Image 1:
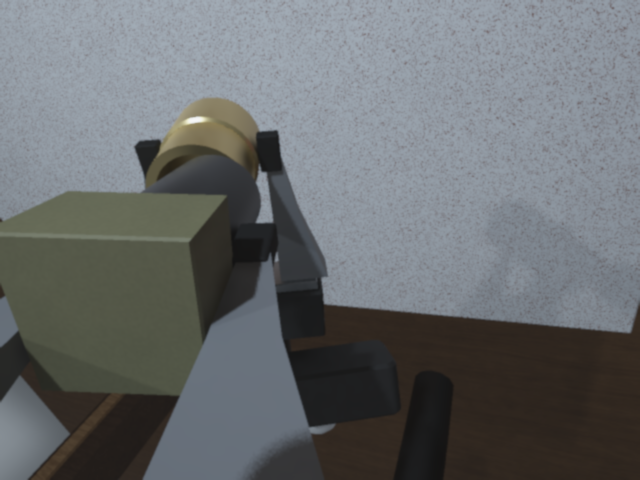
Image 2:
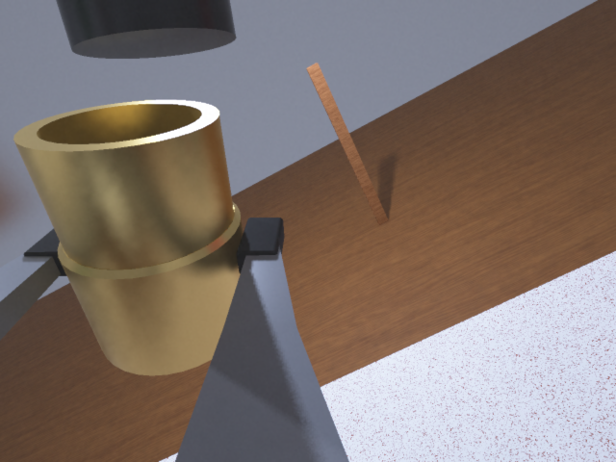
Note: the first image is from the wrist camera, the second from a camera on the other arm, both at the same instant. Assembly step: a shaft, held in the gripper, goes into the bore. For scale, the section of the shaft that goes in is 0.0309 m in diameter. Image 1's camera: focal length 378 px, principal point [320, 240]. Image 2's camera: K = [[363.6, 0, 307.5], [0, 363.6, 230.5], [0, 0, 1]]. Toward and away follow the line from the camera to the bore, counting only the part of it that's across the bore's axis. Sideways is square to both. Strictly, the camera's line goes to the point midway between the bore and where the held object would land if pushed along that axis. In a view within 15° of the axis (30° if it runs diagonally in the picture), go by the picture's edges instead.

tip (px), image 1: [216, 199]
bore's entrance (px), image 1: [199, 193]
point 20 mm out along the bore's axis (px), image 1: [189, 222]
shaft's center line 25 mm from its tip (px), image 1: [192, 227]
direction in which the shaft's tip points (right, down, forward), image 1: [0.03, -0.41, 0.91]
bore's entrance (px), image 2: [125, 120]
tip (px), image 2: [159, 45]
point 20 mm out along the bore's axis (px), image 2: [93, 9]
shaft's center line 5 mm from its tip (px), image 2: [152, 17]
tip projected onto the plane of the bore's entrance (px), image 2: [173, 114]
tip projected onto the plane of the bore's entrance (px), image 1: [221, 181]
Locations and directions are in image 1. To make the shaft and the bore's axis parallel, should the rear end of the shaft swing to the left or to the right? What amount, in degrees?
10.5° right
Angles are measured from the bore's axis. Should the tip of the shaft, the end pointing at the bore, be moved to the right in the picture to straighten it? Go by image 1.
No
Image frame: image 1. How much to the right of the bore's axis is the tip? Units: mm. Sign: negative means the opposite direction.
6.1
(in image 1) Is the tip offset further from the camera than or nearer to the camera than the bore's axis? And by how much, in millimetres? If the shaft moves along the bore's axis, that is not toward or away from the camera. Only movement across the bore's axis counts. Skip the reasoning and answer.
7.9 mm nearer
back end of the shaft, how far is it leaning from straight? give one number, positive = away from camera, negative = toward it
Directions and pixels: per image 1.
-7.4°
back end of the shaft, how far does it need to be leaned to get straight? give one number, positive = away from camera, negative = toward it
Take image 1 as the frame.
+7.4°
